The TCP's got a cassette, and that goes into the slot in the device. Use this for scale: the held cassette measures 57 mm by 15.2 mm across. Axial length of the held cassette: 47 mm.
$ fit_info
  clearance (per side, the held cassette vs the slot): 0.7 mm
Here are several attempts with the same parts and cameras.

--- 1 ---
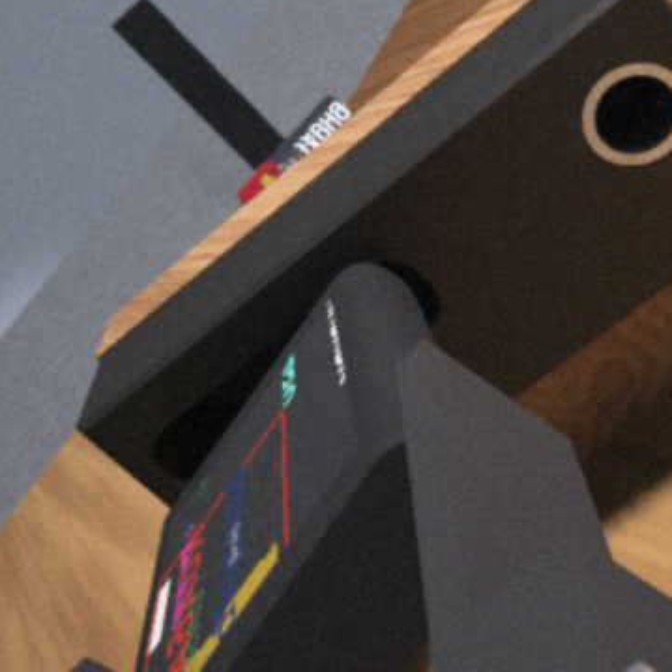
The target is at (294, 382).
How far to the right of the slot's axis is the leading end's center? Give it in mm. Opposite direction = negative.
-0.4
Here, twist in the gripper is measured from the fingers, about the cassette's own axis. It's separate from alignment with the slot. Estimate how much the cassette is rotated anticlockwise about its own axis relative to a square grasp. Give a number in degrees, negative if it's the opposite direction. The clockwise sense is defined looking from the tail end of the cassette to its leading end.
+4
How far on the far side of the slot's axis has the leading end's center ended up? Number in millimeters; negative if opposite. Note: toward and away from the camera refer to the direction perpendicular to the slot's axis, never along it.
+0.5
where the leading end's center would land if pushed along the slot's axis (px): (291, 384)
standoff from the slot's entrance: 7.9 mm

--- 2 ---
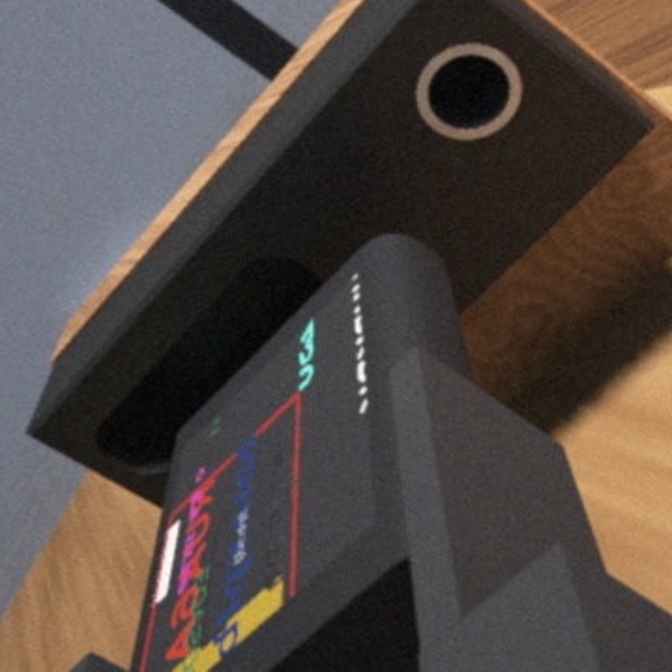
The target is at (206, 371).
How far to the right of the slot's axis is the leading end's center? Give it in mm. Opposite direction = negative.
+16.8
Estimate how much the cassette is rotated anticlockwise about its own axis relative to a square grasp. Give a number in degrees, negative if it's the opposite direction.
0
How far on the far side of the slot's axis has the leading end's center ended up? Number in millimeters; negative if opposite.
-19.3
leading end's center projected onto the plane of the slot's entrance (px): (307, 293)
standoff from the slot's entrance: 16.7 mm

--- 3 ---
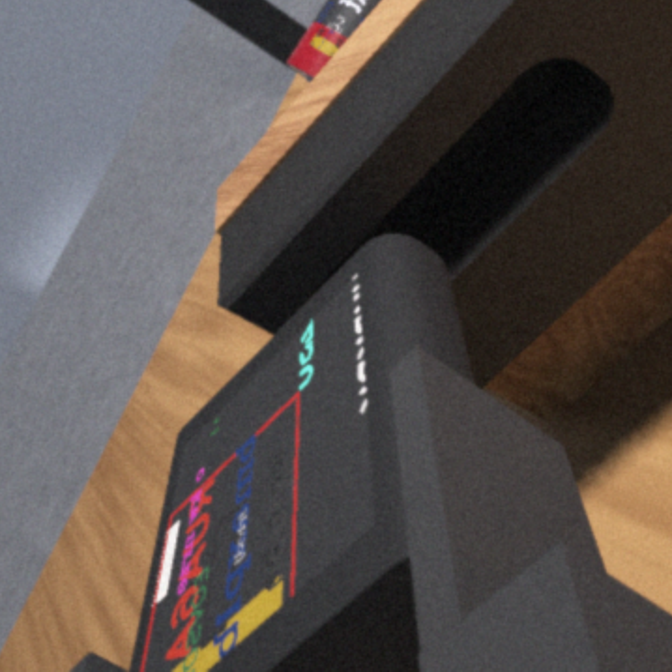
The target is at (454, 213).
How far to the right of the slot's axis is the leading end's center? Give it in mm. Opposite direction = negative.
-27.0
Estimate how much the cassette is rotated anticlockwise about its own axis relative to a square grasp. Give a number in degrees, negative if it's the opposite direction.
0
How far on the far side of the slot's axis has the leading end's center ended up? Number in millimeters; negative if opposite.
+22.0
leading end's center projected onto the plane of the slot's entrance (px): (305, 359)
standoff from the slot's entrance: 1.0 mm

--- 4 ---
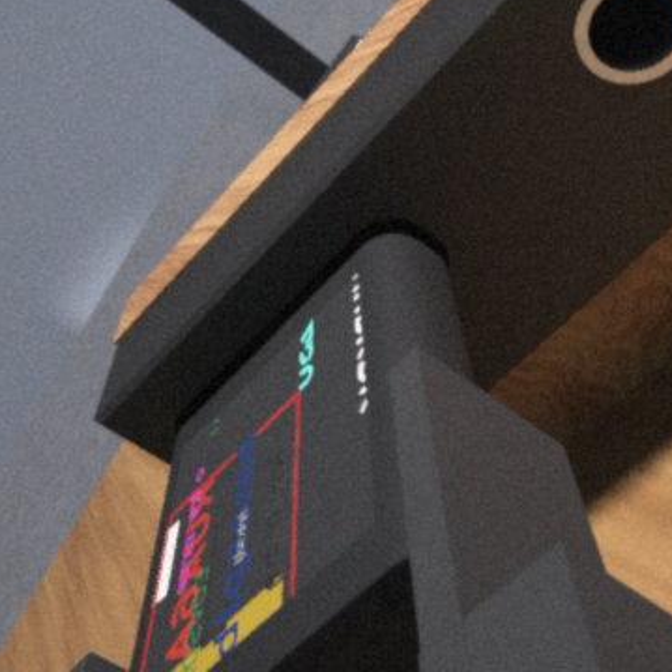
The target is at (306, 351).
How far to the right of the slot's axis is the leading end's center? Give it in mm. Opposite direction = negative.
0.0
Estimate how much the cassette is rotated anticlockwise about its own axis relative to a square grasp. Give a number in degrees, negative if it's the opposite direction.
0
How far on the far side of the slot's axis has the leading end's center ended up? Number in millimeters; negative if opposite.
0.0
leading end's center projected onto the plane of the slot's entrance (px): (306, 351)
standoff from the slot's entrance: 2.8 mm

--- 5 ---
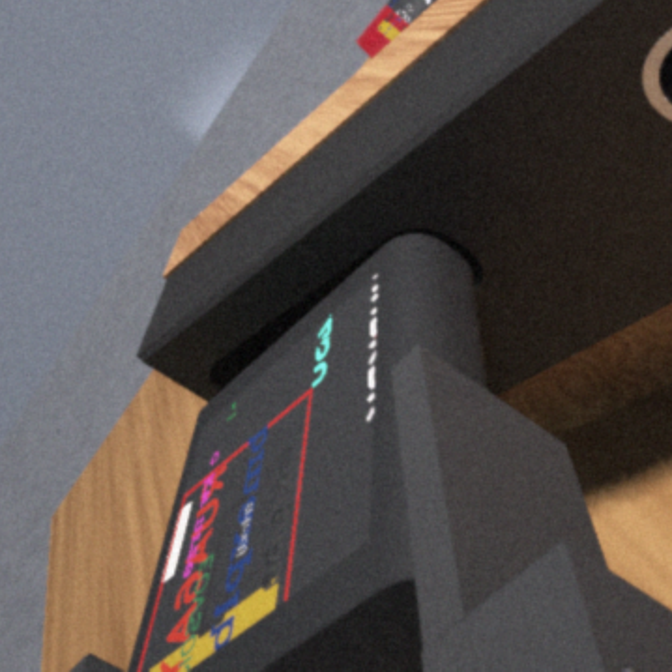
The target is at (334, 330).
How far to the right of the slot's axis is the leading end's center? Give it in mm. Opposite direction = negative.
-0.6
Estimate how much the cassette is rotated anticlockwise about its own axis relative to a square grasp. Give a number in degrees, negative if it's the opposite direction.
0
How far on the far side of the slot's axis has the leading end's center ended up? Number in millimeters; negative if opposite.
-0.1
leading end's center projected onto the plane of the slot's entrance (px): (330, 329)
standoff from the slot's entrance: 4.8 mm

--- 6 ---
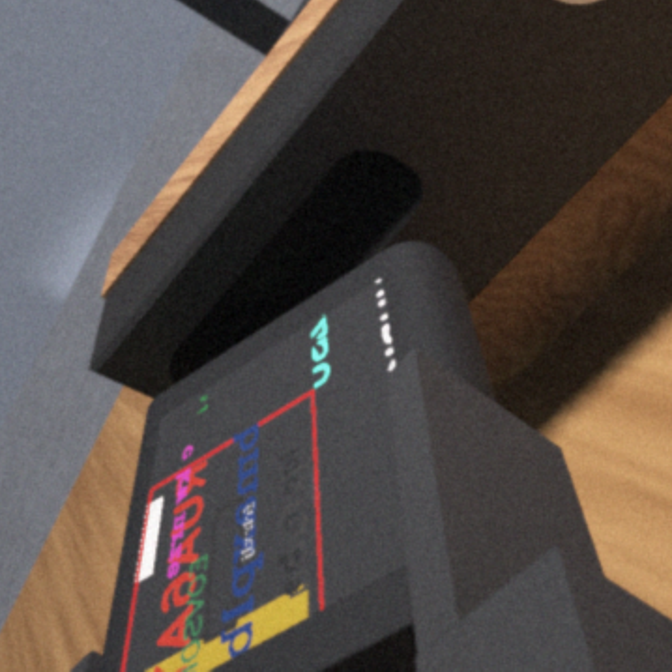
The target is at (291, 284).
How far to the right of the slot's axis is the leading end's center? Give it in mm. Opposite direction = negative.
+0.6
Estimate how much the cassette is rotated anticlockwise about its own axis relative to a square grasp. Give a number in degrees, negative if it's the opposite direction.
-12
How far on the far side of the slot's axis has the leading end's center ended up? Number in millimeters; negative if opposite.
+4.0
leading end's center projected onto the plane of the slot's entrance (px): (295, 303)
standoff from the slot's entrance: 10.4 mm

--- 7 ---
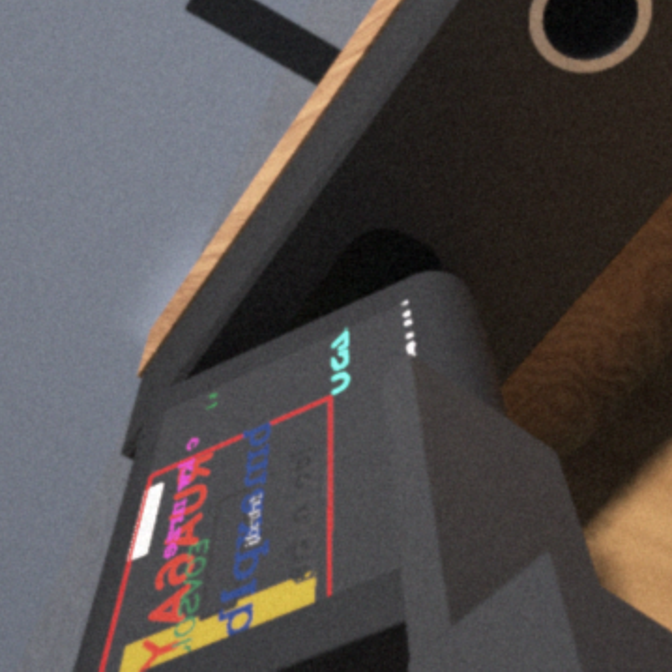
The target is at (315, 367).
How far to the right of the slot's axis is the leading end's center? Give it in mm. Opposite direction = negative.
-0.9
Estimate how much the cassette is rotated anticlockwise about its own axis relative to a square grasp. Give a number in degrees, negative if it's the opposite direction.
-21
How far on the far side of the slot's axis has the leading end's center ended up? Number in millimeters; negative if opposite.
-3.5
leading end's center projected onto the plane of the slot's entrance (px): (310, 350)
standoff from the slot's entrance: 3.8 mm

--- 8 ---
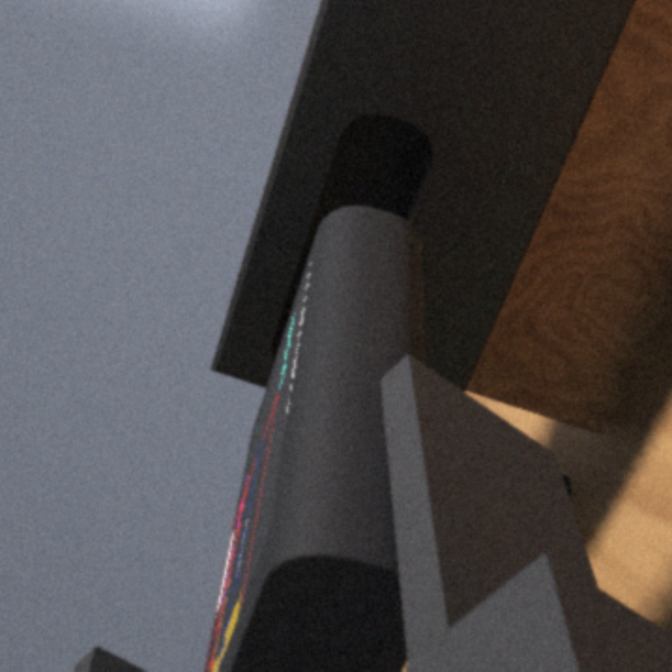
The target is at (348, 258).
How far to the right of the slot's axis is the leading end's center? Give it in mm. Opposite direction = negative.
-0.7
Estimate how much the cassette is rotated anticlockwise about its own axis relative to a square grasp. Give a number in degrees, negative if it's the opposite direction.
+25
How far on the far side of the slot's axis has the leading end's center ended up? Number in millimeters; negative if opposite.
+2.5
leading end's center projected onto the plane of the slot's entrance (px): (342, 269)
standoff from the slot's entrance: 20.5 mm
